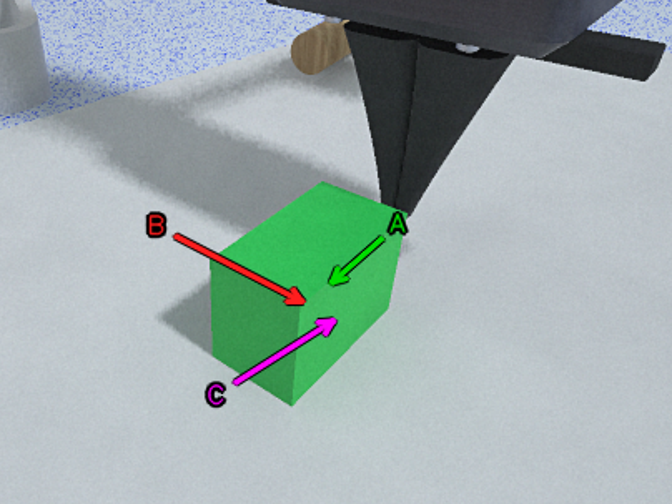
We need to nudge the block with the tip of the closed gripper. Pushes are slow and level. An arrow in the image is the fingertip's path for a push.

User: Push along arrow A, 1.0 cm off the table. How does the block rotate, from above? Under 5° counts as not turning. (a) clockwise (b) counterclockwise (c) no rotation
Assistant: c
